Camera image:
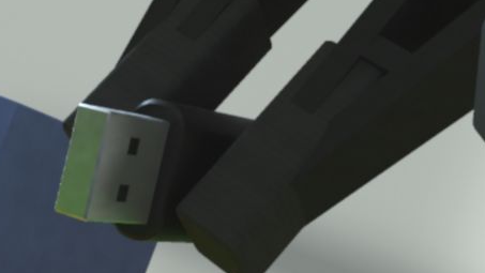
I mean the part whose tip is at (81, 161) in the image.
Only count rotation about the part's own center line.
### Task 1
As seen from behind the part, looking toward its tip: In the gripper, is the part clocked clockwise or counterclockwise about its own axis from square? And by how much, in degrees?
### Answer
clockwise, 17°
